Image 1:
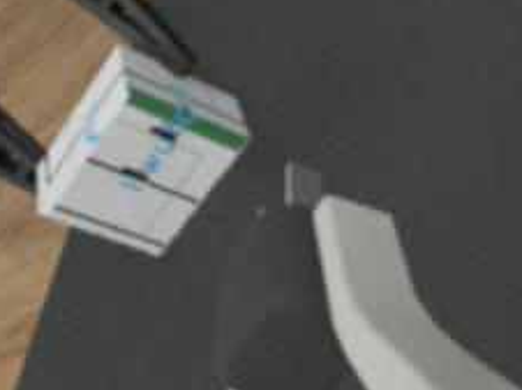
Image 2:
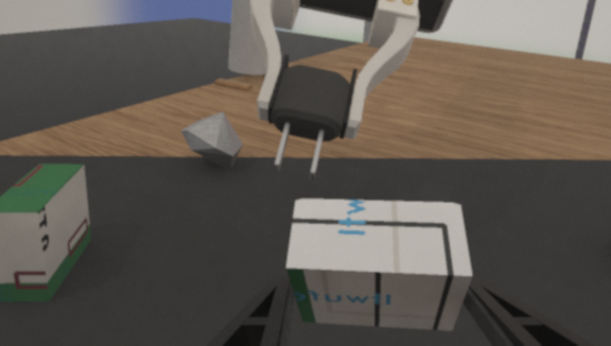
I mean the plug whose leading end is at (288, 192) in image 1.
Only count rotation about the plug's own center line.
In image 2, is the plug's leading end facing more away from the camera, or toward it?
toward
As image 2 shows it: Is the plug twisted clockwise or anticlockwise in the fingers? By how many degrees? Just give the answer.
0.0 deg
